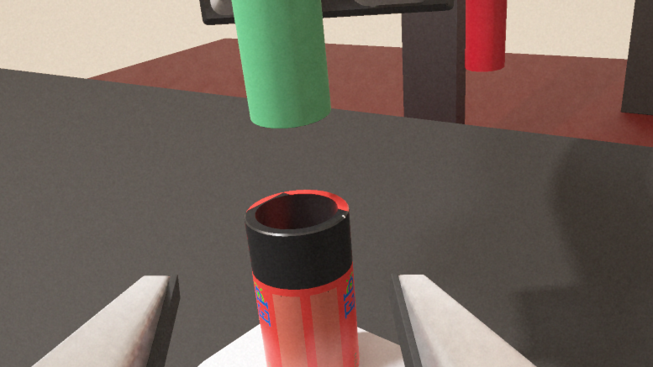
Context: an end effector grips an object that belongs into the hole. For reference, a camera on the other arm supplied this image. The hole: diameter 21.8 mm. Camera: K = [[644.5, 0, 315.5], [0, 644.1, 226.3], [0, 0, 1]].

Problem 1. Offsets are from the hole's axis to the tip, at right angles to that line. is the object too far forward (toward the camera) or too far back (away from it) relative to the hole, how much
too far back, 9.4 mm

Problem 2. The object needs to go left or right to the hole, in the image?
Left

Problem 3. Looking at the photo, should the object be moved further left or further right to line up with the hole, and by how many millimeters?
Further left, 1.3 mm

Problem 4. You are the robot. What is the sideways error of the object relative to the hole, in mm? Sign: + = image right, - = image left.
+1.3 mm

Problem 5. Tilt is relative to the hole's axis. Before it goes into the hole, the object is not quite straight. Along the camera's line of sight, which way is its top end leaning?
Toward the camera

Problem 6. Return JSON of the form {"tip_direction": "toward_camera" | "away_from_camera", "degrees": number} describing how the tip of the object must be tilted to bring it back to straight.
{"tip_direction": "toward_camera", "degrees": 3}

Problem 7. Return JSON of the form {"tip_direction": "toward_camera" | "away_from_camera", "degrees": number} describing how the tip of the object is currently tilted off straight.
{"tip_direction": "away_from_camera", "degrees": 3}
